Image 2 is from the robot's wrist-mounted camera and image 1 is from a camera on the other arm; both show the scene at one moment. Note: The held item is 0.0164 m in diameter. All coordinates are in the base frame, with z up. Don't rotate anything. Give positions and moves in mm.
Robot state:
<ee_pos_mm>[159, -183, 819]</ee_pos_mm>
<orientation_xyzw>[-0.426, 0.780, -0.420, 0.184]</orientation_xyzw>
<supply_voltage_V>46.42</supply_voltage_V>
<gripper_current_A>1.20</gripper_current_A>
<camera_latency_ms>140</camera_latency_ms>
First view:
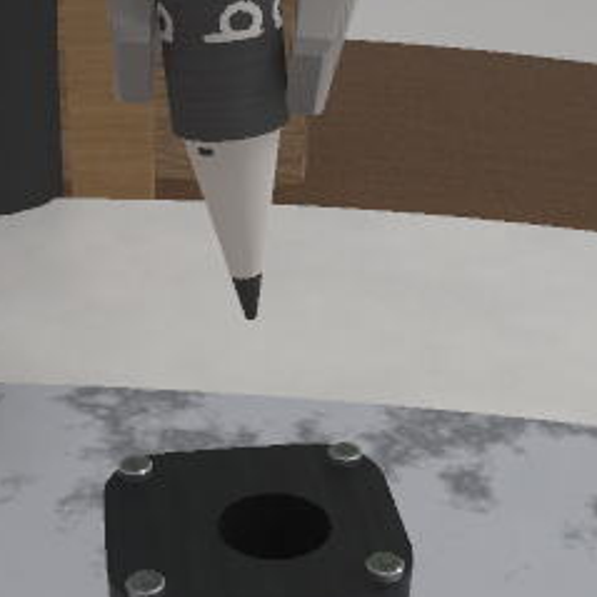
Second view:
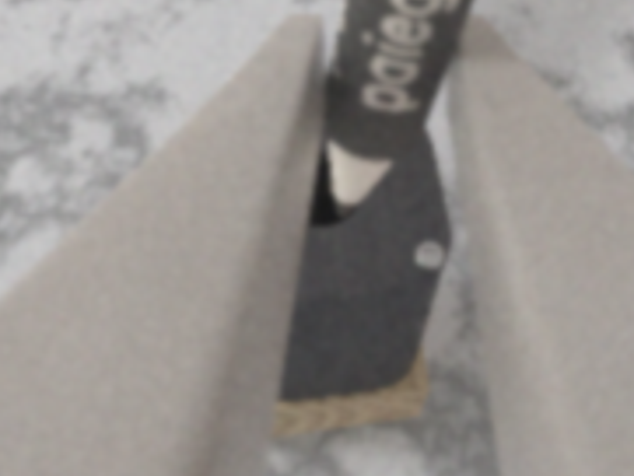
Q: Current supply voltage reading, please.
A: 46.42 V

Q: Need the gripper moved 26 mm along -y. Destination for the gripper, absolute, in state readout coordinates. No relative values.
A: [159, -209, 819]
